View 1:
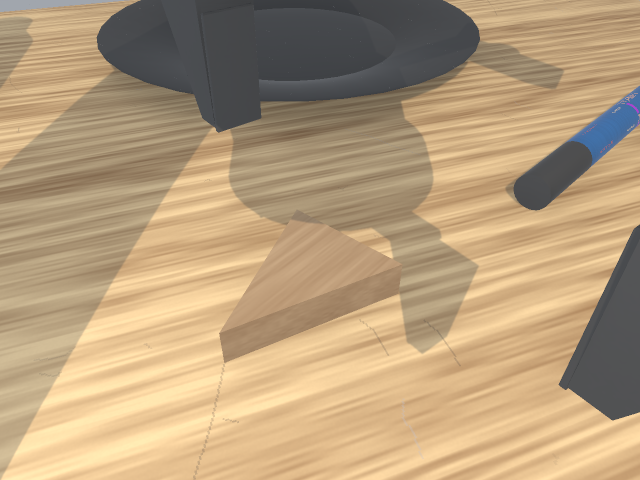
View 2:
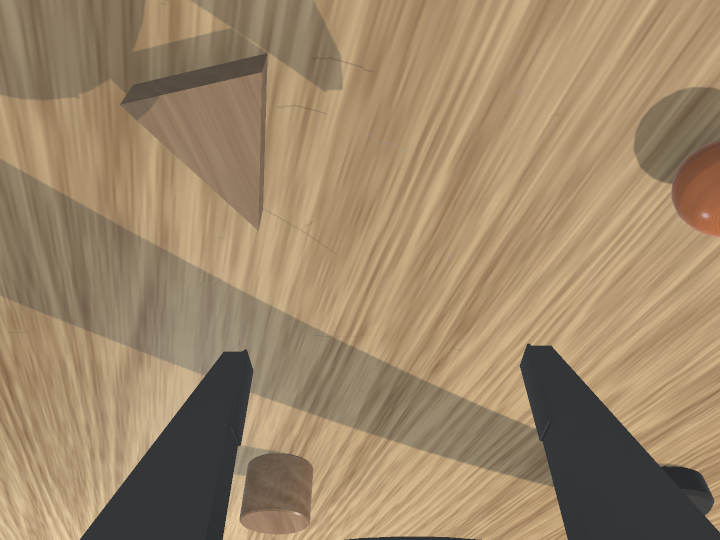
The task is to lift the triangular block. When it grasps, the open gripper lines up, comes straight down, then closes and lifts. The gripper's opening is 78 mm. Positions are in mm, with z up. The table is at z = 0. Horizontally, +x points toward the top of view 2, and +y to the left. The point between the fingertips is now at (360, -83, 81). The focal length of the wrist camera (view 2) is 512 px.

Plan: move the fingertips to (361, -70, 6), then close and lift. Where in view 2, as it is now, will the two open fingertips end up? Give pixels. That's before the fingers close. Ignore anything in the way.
(246, 197) and (447, 192)

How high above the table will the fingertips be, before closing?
6 mm

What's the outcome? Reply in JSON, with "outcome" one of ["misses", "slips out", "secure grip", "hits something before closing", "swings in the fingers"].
{"outcome": "hits something before closing"}

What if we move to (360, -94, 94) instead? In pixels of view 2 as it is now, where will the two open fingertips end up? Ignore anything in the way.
(285, 401) and (577, 396)

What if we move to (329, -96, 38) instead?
(313, 314) and (514, 310)

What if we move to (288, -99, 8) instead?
(327, 320) and (488, 317)
